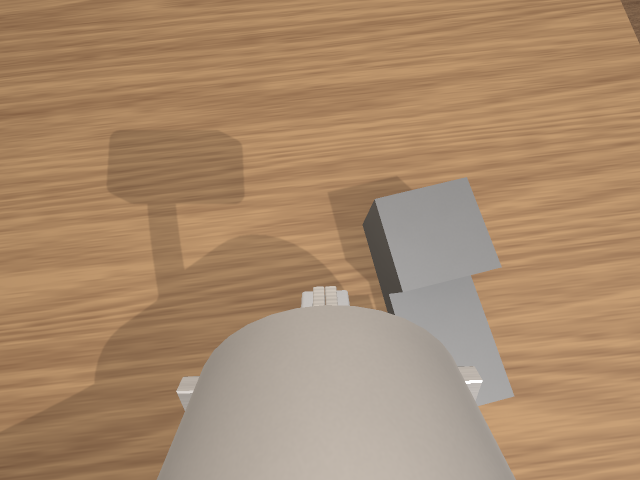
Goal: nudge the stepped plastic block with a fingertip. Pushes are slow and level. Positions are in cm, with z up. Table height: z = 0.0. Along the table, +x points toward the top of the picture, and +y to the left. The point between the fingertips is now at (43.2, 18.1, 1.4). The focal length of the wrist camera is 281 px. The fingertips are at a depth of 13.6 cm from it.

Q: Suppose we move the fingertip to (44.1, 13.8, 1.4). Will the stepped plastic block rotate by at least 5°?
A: No
